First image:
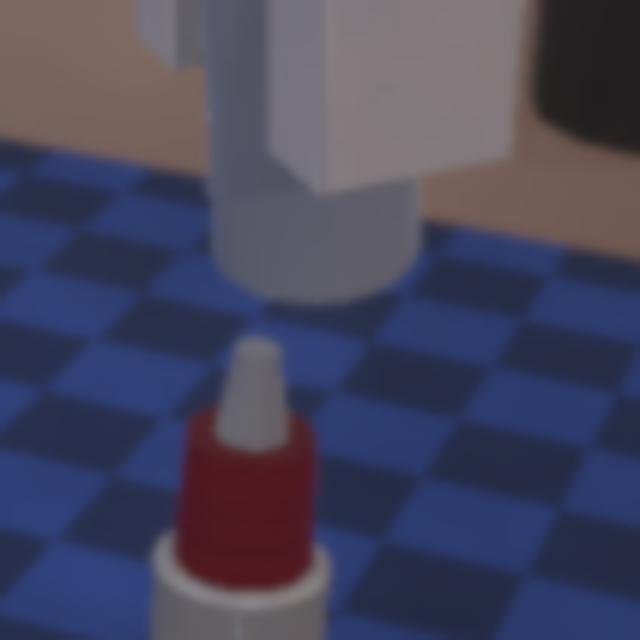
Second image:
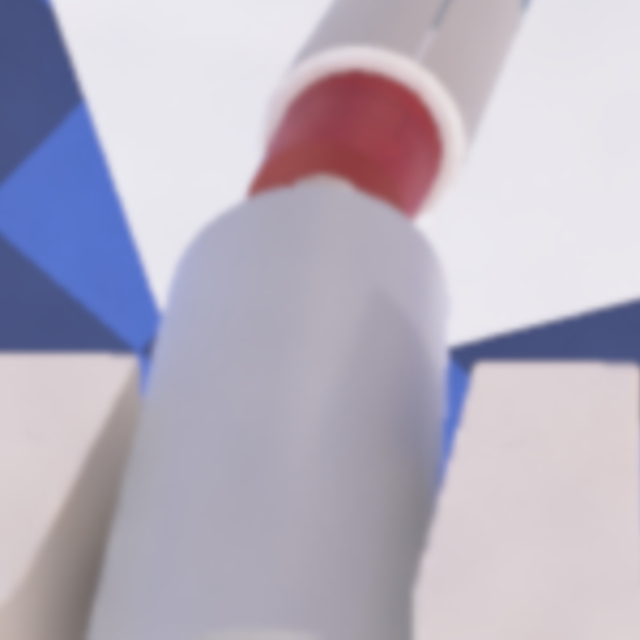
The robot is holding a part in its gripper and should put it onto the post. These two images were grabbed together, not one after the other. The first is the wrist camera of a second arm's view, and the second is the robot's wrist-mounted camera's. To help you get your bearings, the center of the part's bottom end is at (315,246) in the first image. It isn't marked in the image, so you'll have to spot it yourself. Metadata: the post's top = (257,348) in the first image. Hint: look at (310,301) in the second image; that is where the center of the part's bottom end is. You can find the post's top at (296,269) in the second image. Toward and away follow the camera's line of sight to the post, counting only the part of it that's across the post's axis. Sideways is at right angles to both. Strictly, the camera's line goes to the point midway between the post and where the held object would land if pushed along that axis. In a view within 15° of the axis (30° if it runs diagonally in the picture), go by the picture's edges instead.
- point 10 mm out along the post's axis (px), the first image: (265,234)
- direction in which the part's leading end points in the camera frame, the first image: [0.05, 0.83, 0.55]
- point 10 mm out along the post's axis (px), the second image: (256,345)
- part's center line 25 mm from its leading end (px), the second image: (268,607)
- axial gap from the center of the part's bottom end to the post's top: 10 mm
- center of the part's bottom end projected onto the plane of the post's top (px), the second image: (346,228)
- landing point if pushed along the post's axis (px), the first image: (305,360)

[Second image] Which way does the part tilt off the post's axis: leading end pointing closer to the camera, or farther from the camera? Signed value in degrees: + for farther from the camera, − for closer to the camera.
-5

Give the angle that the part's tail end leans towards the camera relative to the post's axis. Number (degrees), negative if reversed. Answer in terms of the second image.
-5

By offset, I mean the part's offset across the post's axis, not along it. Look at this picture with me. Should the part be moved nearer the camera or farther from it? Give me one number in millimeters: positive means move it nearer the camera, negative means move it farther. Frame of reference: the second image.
-4 mm

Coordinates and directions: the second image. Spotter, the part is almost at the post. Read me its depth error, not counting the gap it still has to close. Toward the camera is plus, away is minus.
+4 mm

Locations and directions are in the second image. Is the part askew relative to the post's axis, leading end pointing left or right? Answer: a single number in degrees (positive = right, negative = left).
-11

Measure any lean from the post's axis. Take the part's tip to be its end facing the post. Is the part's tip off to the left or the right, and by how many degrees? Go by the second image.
The left, 11°
